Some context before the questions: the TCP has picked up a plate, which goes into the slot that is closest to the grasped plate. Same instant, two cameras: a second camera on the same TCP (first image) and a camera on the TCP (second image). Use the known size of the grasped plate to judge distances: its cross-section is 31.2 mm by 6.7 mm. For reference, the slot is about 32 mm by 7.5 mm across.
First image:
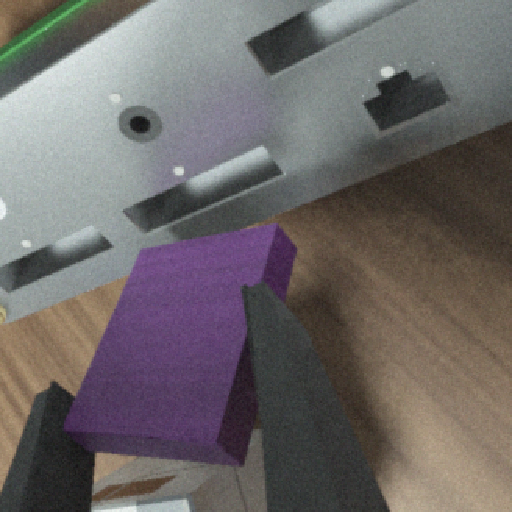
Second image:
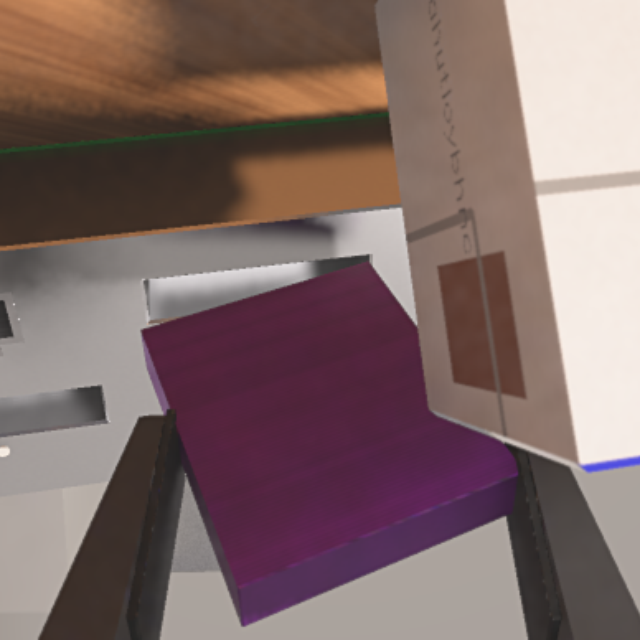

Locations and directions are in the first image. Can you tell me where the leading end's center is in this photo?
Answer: (214, 247)
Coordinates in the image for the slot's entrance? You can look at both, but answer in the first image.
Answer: (200, 193)
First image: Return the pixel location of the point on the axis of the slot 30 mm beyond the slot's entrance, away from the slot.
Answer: (183, 322)
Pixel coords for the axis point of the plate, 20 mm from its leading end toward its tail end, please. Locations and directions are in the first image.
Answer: (179, 345)
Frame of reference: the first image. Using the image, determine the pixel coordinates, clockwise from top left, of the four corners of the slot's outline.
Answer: (124, 211), (262, 147), (283, 175), (146, 234)
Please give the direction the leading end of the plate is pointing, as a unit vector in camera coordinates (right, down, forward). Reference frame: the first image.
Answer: [0.34, -0.69, 0.64]
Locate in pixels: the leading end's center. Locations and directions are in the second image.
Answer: (260, 312)
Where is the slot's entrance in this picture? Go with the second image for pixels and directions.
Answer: (259, 289)
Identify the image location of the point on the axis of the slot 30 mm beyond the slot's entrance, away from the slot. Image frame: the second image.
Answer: (285, 461)
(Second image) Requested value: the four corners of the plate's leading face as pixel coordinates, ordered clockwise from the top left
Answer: (139, 328), (368, 260), (367, 297), (146, 367)
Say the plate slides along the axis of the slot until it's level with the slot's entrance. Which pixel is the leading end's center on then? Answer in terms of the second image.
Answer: (253, 262)
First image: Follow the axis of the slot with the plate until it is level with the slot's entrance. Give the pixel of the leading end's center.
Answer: (217, 209)
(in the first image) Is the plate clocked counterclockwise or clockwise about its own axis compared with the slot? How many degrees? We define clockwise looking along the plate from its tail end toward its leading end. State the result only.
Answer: 0 degrees
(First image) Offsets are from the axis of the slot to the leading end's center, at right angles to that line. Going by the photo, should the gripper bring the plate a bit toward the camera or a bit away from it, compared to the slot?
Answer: A bit toward the camera, 4 mm.
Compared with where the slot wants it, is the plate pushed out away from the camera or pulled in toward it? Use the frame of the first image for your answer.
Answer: Pushed out
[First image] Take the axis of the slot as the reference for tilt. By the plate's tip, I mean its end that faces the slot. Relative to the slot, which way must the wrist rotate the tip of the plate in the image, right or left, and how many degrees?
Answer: Left, 12 degrees
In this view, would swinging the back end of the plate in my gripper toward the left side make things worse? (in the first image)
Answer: Yes
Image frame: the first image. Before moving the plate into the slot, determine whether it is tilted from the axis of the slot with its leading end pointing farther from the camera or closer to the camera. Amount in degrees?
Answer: 9 degrees closer
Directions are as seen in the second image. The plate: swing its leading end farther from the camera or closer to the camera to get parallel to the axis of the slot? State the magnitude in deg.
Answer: 1 degree farther
